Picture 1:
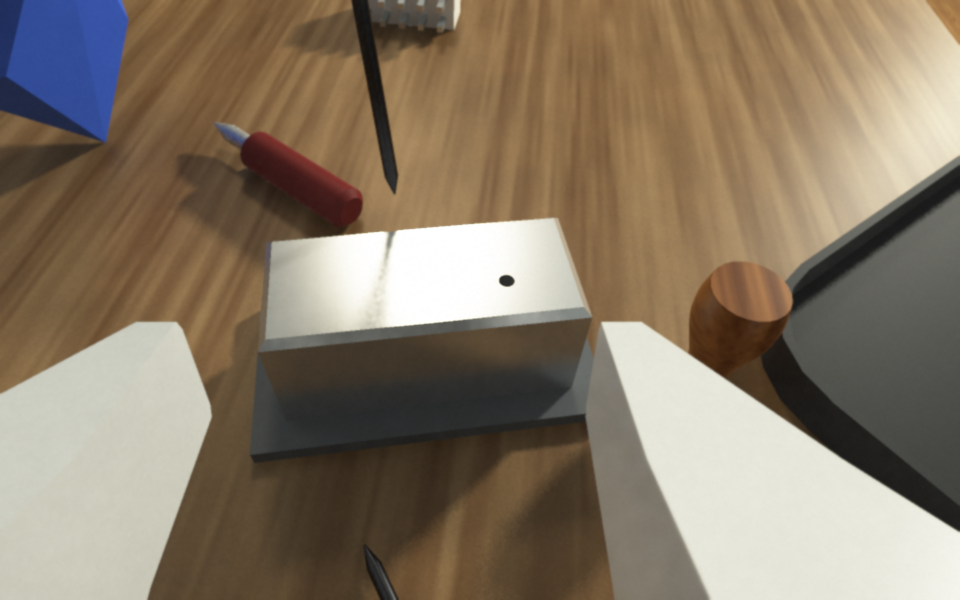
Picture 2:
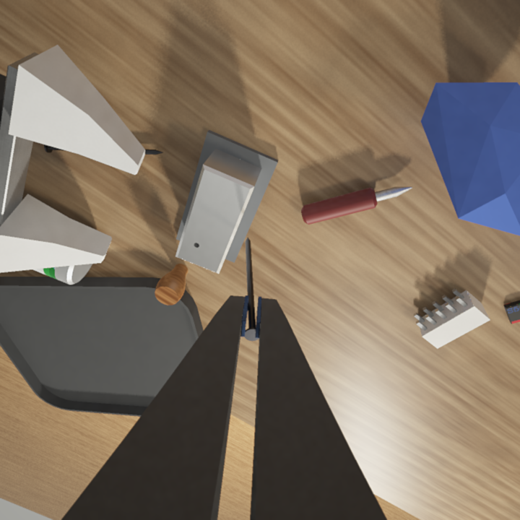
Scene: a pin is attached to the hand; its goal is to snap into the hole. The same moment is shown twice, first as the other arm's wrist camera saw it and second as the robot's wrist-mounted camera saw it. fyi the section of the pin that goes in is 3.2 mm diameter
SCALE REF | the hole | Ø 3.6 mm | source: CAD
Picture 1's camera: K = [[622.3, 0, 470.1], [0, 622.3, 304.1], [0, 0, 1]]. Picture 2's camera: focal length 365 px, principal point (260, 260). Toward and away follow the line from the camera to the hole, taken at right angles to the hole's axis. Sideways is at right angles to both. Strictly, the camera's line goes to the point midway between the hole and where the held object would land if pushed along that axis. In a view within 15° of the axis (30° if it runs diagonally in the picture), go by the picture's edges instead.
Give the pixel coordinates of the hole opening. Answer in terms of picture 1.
(506, 280)

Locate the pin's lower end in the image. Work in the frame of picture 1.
(394, 194)

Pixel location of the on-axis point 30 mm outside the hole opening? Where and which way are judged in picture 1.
(519, 167)

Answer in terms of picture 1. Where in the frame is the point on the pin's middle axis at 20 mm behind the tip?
(379, 111)

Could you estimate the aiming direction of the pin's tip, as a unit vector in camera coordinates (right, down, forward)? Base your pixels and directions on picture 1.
[0.08, 0.75, 0.65]

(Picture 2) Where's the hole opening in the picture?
(196, 245)

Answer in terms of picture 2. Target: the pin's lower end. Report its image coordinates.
(247, 237)

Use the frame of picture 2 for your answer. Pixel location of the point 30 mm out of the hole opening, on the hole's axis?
(180, 274)

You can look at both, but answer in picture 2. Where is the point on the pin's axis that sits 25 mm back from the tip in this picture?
(249, 261)

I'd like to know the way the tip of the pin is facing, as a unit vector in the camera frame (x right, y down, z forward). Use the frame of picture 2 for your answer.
[-0.05, -0.56, 0.82]

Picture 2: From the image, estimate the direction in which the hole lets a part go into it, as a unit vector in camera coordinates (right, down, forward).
[0.15, -0.56, 0.81]

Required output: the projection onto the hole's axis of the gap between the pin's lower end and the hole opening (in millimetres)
2.9

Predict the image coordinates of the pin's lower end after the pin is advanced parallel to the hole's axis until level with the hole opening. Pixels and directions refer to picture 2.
(248, 235)

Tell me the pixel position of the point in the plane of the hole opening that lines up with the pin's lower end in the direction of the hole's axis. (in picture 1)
(395, 203)

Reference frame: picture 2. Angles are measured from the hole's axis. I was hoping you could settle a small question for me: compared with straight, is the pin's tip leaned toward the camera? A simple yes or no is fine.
No

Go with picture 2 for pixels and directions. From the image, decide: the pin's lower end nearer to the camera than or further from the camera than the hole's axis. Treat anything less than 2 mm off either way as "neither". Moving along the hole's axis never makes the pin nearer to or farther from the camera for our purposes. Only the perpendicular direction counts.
nearer

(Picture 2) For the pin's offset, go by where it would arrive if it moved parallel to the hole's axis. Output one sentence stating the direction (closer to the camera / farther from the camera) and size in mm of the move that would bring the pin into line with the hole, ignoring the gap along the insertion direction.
Move it 22.7 mm farther from the camera.

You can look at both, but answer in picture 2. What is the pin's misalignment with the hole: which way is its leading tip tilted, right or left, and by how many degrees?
Left, 11 degrees

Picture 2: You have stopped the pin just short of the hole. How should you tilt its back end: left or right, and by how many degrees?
Left, 11°

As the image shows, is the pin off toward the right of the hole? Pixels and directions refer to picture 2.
Yes

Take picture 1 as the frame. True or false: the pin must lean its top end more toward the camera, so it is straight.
True

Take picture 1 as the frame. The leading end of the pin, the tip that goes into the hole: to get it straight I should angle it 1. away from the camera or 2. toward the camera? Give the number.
1
